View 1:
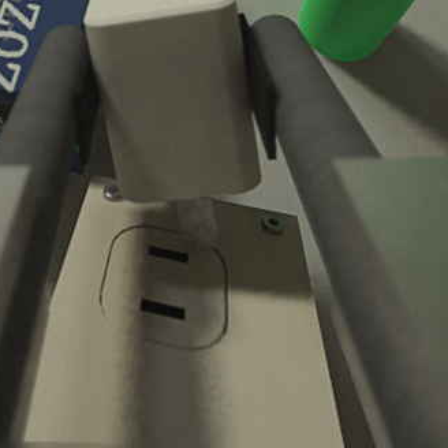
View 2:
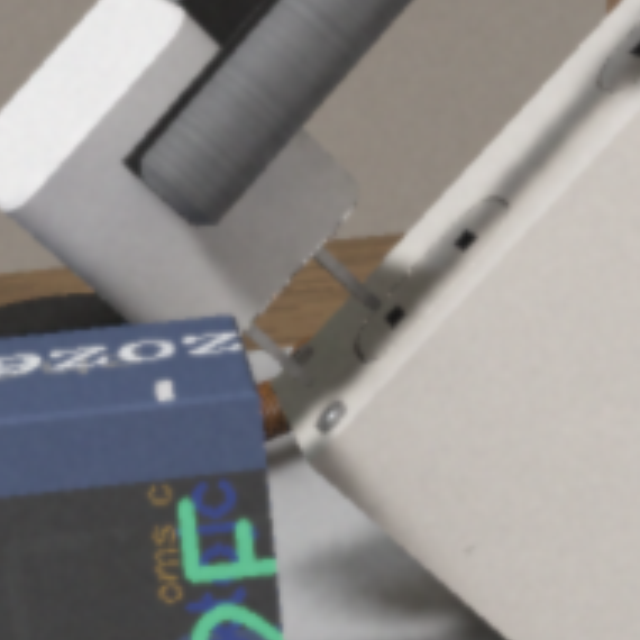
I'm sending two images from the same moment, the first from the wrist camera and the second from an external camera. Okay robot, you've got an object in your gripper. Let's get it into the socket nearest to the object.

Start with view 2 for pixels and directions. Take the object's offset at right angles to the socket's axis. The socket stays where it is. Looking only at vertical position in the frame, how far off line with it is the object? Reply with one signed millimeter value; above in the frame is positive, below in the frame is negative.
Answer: -13.4 mm

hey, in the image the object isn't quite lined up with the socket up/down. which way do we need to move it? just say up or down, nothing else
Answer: up

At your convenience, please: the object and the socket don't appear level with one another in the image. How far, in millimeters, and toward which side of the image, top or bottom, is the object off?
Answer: Toward the bottom, 13.4 mm

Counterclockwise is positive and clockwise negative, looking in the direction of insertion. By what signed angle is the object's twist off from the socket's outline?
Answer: +6°

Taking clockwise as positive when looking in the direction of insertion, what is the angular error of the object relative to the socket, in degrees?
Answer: -6°

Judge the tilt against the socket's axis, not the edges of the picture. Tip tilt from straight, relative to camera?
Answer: 16° away from the camera.

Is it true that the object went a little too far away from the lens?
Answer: Yes

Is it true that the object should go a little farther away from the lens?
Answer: No

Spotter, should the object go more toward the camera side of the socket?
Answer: Yes
